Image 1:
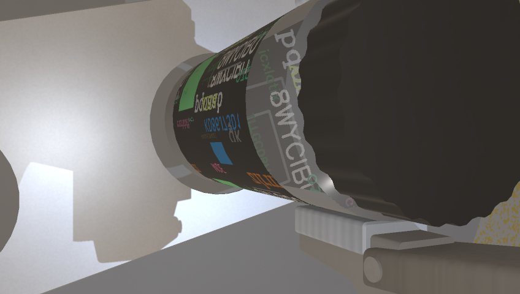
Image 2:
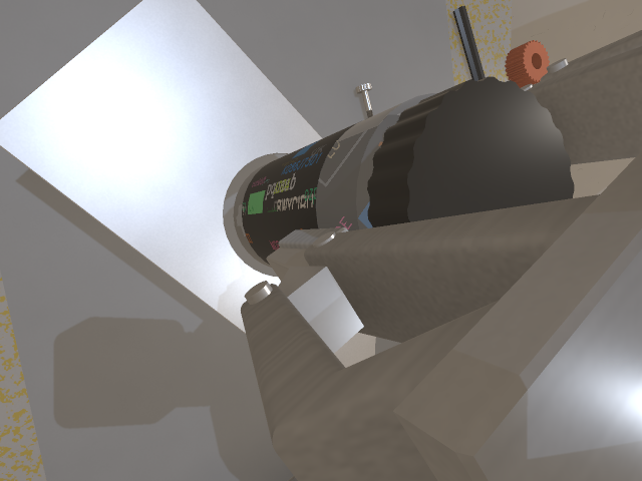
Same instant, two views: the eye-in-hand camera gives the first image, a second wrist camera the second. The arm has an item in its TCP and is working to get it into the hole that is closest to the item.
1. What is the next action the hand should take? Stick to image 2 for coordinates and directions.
It's lined up and straight, so slide it straight in.

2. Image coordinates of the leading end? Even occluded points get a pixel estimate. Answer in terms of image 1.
[224, 121]

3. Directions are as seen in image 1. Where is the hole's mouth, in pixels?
[221, 123]

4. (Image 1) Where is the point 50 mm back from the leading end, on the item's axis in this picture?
[282, 113]

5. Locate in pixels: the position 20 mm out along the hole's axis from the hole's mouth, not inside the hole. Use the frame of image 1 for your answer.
[239, 121]

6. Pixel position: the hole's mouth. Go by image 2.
[284, 215]

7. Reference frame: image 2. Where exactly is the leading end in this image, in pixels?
[285, 215]

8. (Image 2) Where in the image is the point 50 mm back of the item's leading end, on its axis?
[340, 211]

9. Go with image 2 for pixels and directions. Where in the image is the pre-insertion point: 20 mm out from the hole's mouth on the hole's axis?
[302, 213]

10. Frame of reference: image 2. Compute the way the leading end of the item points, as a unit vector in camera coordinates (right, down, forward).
[-0.45, -0.03, 0.90]

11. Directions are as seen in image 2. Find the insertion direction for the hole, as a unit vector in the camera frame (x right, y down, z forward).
[-0.44, -0.03, 0.90]

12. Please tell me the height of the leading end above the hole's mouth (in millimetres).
2.9 mm

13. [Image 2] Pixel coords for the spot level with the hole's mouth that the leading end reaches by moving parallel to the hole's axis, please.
[283, 215]

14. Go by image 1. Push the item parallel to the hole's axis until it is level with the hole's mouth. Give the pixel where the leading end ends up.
[222, 121]
